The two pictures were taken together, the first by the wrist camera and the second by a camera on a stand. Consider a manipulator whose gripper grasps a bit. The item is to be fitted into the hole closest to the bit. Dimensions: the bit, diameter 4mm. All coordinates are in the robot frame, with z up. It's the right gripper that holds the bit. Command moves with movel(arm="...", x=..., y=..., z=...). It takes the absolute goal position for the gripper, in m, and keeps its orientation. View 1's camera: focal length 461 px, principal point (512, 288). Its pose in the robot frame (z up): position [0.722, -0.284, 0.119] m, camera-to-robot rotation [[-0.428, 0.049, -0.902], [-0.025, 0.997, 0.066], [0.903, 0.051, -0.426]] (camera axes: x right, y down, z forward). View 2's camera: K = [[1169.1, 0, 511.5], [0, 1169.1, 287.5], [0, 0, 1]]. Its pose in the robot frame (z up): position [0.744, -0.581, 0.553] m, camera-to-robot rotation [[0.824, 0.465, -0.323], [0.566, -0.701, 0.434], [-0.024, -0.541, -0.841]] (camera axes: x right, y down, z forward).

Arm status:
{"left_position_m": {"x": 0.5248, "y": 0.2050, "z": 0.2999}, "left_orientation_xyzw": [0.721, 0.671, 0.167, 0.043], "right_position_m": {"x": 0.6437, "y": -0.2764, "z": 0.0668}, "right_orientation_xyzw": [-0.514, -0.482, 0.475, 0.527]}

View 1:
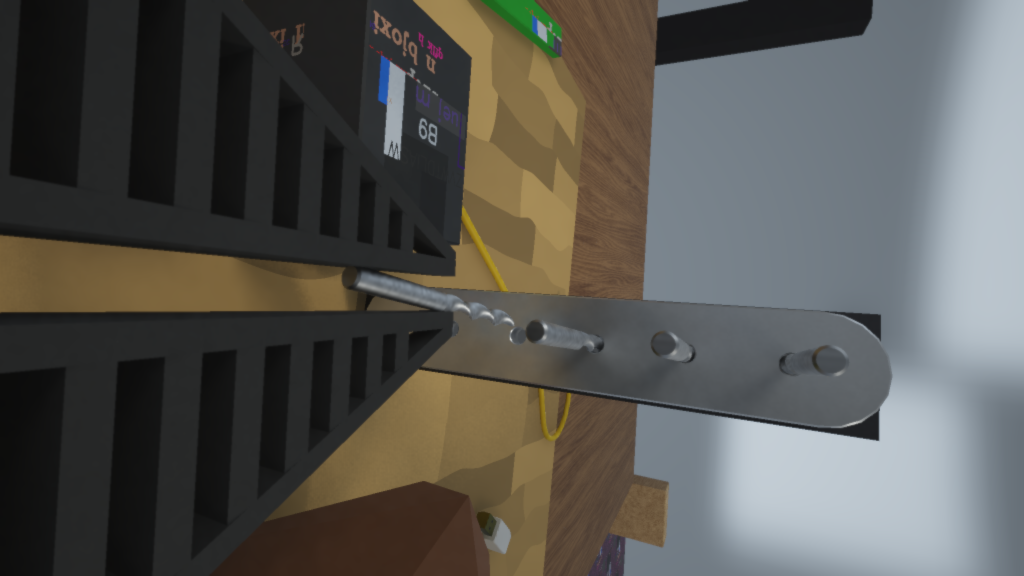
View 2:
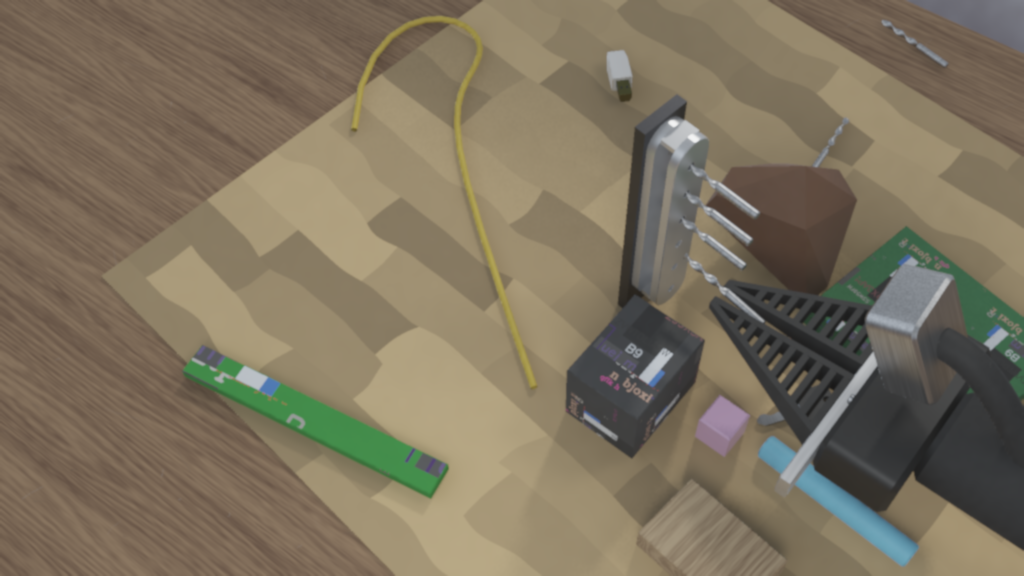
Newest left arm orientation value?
[0.721, 0.671, 0.167, 0.043]

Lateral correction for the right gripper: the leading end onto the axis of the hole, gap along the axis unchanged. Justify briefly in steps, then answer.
Now at {"x": 0.6437, "y": -0.2764, "z": 0.0668}
Move by {"x": 0.0007, "y": 0.0031, "z": -0.0002}
x: 0.6437 + 0.0007 = 0.6444
y: -0.2764 + 0.0031 = -0.2733
z: 0.0668 - 0.0002 = 0.0666
Final answer: movel(arm="right", x=0.6444, y=-0.2733, z=0.0666)

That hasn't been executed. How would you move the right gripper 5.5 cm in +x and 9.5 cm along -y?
movel(arm="right", x=0.6987, y=-0.3714, z=0.0668)
